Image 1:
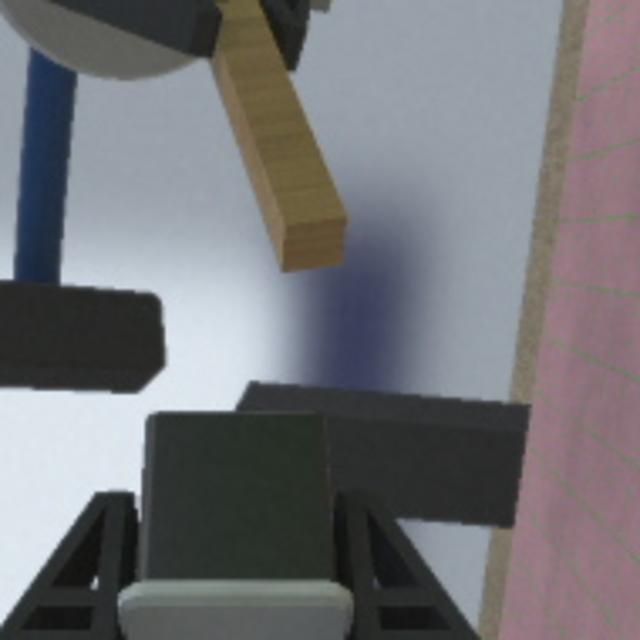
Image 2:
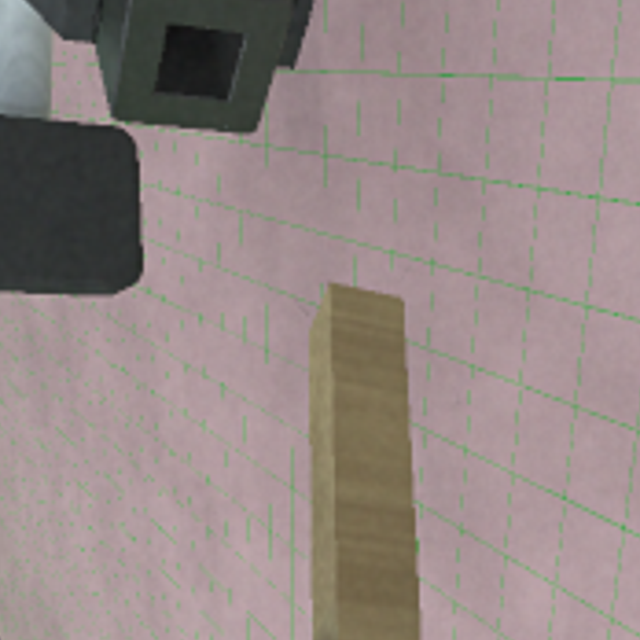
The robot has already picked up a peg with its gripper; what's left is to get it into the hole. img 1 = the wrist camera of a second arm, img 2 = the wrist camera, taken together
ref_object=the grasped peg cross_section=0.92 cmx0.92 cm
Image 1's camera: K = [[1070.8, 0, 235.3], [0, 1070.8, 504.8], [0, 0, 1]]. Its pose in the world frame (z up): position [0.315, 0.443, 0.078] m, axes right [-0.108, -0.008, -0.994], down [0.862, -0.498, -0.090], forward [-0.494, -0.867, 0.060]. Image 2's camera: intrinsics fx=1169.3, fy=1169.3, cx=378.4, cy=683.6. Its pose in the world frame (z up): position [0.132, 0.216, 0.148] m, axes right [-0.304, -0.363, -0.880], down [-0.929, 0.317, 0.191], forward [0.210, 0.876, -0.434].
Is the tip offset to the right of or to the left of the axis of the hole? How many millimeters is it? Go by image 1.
Right, 11 mm

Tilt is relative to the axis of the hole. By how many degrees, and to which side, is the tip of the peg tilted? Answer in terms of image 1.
12° to the right

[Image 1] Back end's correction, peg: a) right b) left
a

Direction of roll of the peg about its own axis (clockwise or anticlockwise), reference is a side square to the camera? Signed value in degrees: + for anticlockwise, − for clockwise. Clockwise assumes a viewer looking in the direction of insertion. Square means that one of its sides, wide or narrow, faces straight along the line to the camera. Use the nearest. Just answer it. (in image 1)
20

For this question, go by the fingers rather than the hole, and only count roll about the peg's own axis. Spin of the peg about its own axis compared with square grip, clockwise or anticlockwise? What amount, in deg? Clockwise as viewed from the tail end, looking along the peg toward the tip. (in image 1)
Clockwise, 18 degrees

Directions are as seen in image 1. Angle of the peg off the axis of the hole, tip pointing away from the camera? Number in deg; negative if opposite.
3

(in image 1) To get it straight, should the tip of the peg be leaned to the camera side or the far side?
Lean it 3° to the camera side.
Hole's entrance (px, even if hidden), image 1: (235, 465)
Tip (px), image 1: (313, 245)
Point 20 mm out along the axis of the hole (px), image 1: (235, 348)
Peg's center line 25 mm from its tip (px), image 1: (273, 138)
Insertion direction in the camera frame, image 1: [0.00, 0.80, -0.59]
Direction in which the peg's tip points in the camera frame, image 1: [0.21, 0.81, -0.55]
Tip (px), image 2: (355, 315)
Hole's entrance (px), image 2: (199, 64)
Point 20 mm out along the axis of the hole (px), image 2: (230, 180)
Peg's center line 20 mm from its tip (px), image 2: (359, 452)
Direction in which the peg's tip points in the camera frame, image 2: [-0.03, -0.91, 0.40]
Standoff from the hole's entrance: 41 mm
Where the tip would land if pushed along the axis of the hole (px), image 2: (282, 74)
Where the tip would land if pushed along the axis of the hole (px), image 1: (328, 466)

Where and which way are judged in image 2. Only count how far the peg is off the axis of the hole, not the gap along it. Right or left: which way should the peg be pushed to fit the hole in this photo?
It should be pushed to the left.

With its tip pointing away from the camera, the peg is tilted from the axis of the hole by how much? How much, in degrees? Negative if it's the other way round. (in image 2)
4

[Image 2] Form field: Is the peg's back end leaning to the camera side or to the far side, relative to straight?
The back end leans 4° to the camera side.

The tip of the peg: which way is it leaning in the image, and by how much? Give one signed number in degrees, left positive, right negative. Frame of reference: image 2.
-12°

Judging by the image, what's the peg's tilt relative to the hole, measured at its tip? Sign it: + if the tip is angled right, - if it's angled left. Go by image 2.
12°
